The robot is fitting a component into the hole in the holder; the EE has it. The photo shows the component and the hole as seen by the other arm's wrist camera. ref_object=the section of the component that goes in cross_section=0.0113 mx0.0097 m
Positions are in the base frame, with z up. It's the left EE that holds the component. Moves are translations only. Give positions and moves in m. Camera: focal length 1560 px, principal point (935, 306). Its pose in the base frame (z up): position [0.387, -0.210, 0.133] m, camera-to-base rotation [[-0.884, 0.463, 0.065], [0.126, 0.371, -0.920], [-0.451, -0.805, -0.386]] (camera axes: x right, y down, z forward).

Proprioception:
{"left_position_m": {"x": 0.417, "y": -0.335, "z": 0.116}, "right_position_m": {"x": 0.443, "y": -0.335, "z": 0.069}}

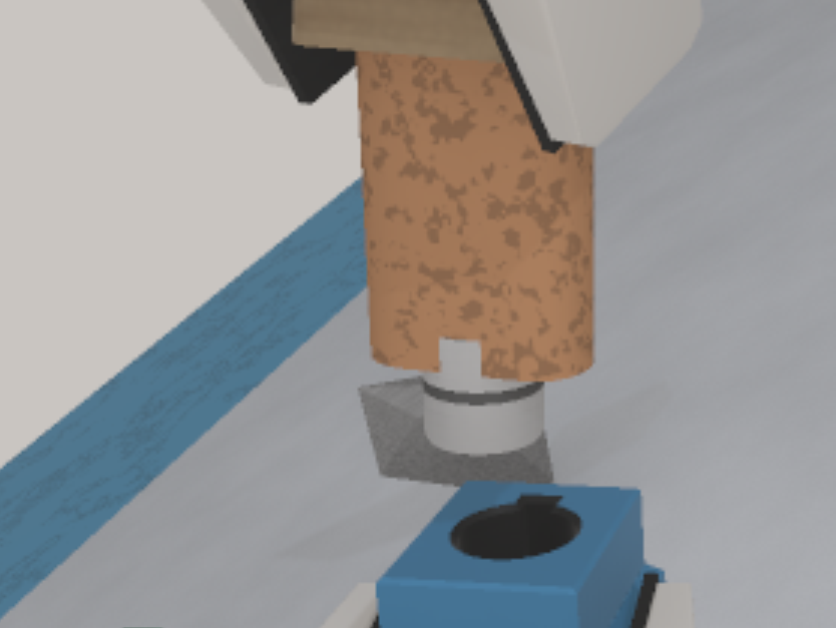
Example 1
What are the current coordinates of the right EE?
{"x": 0.443, "y": -0.335, "z": 0.069}
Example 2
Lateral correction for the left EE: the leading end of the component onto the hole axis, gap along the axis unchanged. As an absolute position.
{"x": 0.415, "y": -0.335, "z": 0.115}
